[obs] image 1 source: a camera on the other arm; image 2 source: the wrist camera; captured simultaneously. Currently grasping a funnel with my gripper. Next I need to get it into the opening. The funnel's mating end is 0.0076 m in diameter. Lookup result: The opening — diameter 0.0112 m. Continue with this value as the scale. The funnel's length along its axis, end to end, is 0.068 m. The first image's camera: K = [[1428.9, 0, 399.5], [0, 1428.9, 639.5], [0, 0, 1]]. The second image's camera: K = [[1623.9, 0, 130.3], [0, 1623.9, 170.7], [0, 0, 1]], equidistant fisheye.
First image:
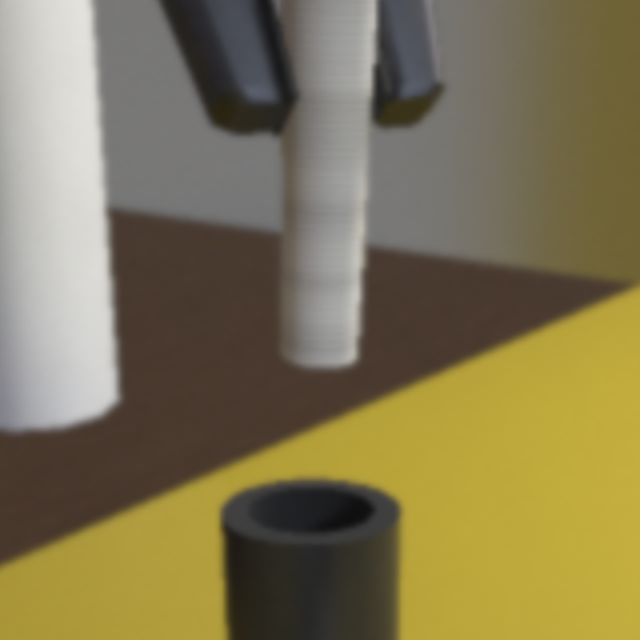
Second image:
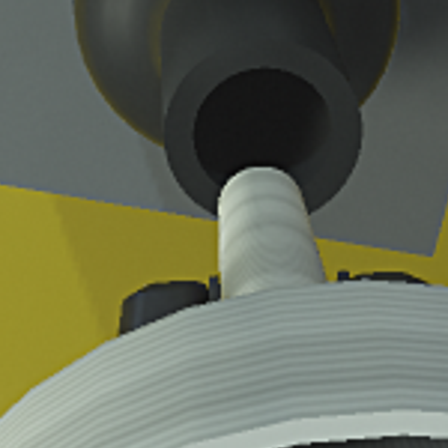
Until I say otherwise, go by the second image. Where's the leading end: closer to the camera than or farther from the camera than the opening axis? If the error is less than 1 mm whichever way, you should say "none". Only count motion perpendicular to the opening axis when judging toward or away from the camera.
none
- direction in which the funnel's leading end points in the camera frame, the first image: [-0.05, 0.87, 0.49]
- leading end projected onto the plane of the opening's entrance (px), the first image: (320, 505)
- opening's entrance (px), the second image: (263, 134)
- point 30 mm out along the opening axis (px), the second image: (296, 301)
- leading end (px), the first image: (319, 355)
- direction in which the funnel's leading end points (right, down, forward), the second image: [0.02, -0.31, 0.95]
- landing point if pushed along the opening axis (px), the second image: (249, 141)
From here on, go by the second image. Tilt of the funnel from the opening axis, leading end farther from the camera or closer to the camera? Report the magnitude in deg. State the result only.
3 degrees farther
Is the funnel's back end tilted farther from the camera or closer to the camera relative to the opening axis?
closer
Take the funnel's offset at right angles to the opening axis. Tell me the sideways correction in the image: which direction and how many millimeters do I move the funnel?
Right, 1.2 mm
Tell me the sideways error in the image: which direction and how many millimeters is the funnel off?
Left, 1.2 mm
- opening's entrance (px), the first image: (311, 509)
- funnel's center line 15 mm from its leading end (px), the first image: (323, 170)
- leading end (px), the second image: (261, 207)
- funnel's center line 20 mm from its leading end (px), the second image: (278, 318)
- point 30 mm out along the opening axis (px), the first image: (306, 149)
